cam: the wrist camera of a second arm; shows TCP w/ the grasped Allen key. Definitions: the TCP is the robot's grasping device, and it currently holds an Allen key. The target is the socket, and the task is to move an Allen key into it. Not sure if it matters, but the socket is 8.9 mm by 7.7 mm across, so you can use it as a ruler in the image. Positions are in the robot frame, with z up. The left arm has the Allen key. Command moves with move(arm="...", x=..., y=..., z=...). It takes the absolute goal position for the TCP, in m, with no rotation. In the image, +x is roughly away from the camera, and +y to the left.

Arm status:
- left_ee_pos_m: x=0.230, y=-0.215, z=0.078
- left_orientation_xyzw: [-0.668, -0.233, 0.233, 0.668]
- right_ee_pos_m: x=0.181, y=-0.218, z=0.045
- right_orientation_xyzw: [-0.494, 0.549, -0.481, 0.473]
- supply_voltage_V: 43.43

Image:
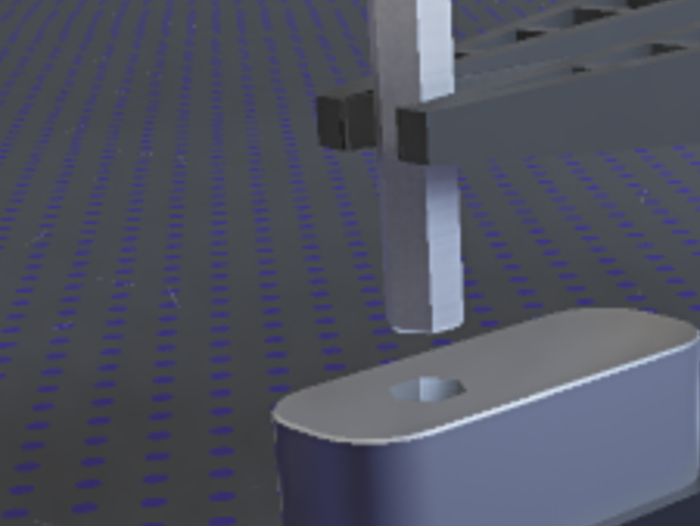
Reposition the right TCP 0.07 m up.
move(arm="right", x=0.181, y=-0.218, z=0.115)

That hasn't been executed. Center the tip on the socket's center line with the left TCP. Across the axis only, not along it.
move(arm="left", x=0.230, y=-0.215, z=0.078)
